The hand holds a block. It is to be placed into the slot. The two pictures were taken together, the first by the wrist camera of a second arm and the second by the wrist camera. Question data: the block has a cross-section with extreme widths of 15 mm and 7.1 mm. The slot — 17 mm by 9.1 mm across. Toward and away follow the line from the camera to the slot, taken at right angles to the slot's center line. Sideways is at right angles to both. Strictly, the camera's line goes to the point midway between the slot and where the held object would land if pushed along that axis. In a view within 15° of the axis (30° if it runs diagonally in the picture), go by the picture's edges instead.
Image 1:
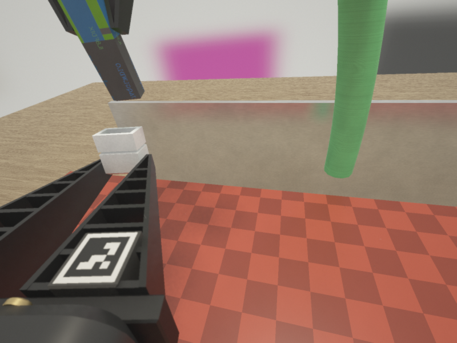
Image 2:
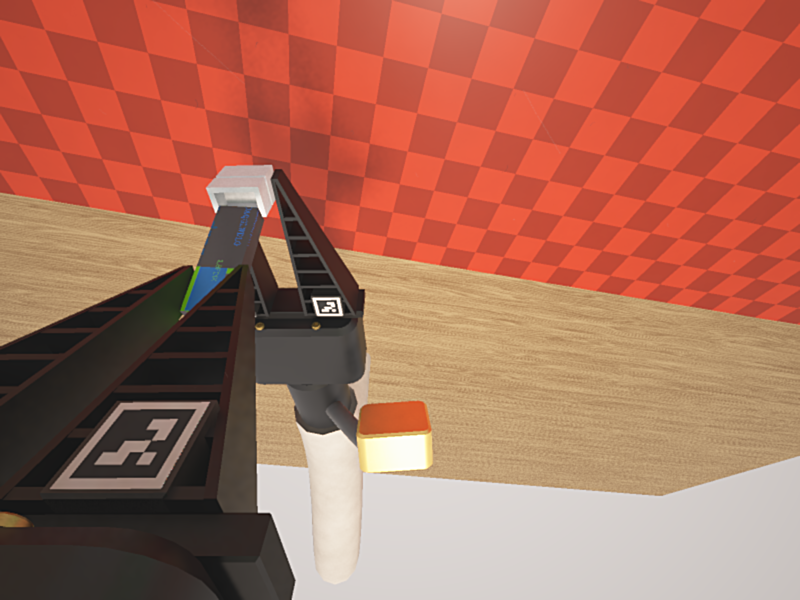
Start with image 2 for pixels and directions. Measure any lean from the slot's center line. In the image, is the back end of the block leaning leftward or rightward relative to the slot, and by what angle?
Rightward, 10.9°

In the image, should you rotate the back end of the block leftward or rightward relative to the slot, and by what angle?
Leftward, 10.9°

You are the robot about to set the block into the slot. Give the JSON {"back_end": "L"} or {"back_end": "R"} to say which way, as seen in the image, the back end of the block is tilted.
{"back_end": "R"}

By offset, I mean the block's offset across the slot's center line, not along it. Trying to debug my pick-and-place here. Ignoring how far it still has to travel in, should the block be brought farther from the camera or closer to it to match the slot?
Farther

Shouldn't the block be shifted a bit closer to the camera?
No

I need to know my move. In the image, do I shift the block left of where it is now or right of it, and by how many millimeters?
Left of it, 3.4 mm

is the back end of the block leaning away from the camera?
yes
